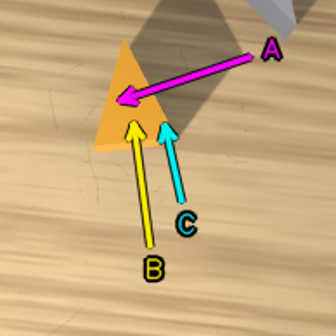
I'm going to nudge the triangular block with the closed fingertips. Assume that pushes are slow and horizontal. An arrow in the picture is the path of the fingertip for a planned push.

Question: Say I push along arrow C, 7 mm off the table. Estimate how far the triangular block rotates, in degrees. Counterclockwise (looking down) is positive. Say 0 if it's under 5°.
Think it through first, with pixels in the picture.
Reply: The push goes from [181, 200] to [165, 126].
In the picture, it goes mostly up.
The center of mass is at [131, 111].
The push's line passes right of the center of mass.
Pushing up, right of the center of mass, turns it counterclockwise.
Answer: 39
